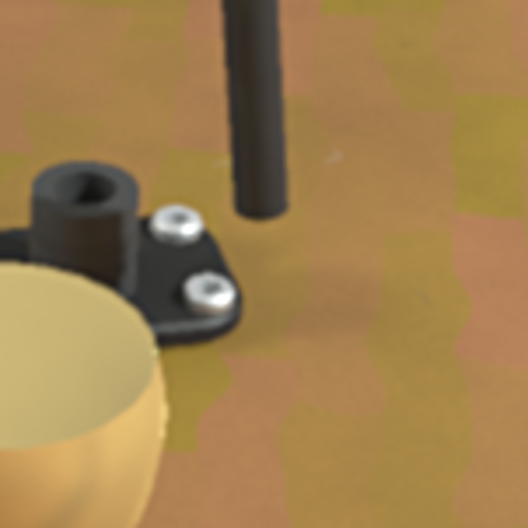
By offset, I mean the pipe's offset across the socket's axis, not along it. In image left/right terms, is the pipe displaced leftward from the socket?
No
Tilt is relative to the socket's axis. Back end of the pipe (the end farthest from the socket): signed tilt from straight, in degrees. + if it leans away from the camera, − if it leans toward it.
-3.1°
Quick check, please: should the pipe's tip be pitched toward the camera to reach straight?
Yes
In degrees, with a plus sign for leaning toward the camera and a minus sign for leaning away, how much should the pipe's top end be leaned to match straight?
-3.1°
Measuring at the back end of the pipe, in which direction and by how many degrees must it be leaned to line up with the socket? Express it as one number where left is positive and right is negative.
-5.8°
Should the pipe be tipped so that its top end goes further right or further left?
right
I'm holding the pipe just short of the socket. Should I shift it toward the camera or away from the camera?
I should shift it away from the camera.
